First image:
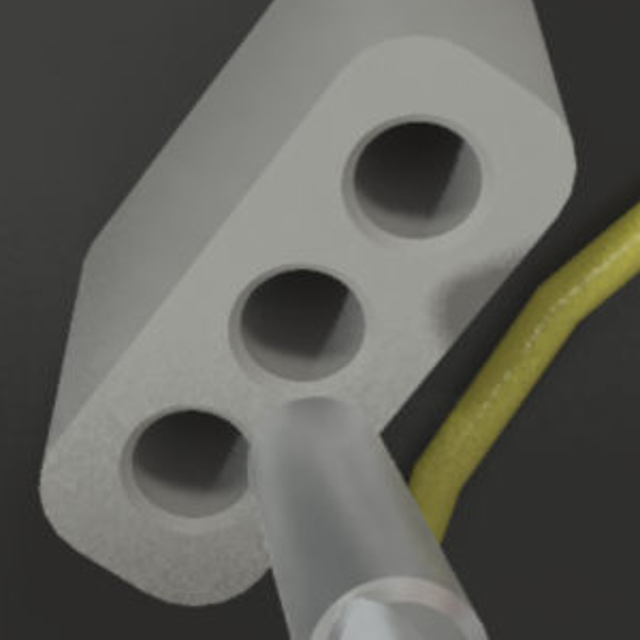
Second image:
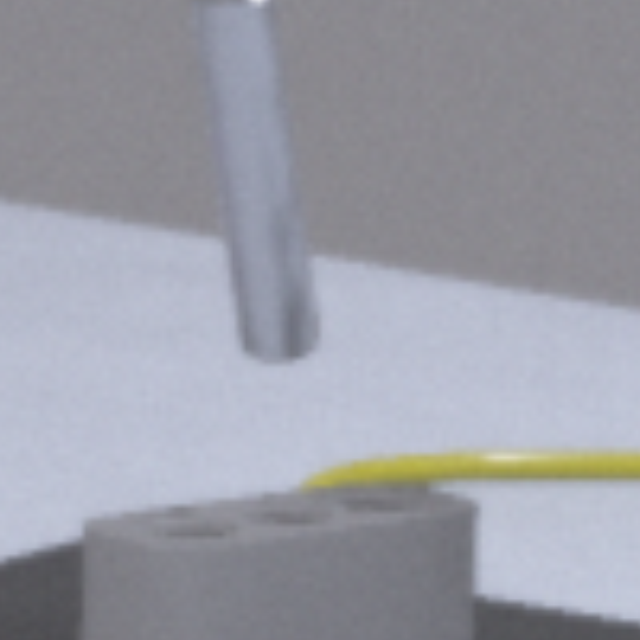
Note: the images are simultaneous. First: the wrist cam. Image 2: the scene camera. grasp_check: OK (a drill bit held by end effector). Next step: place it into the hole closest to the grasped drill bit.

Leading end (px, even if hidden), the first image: (315, 462)
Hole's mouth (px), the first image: (302, 331)
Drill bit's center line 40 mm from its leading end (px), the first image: (371, 603)
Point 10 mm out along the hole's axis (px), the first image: (302, 382)
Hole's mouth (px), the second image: (284, 514)
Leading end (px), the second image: (281, 348)
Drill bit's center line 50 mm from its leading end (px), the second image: (235, 16)
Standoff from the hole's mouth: 24.1 mm
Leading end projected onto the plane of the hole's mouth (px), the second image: (277, 513)
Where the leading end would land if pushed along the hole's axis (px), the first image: (313, 331)
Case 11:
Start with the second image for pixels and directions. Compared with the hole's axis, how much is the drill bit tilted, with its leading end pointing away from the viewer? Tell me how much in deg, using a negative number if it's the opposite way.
+15
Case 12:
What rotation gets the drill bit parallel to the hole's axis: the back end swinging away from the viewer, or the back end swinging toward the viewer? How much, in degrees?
Away, 15 deg
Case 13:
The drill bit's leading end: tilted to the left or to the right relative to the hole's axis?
Right
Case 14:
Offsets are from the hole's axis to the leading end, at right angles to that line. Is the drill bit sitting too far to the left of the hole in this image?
Yes
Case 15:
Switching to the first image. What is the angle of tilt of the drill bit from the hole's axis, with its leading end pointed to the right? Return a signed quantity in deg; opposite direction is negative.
-5
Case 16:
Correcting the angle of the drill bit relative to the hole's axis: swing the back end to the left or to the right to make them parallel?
Left
